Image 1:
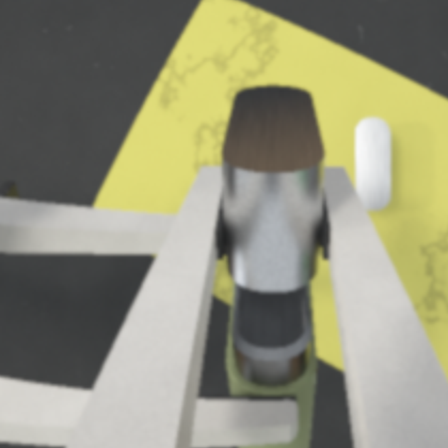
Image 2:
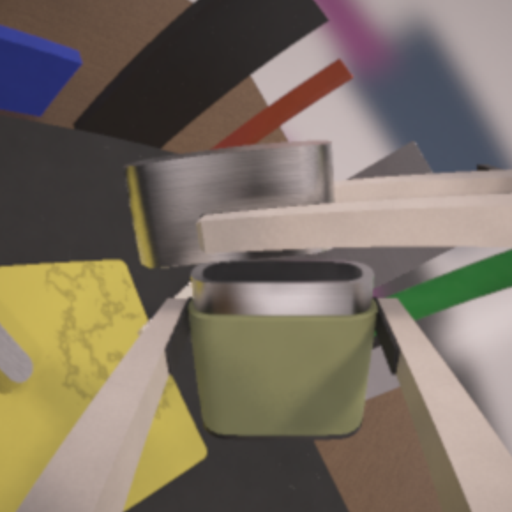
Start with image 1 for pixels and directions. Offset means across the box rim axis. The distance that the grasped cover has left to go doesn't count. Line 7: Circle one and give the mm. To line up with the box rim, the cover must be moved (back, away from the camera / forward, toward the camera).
Forward, toward the camera, 13.7 mm
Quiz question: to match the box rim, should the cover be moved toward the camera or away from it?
Toward it
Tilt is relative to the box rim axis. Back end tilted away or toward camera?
away
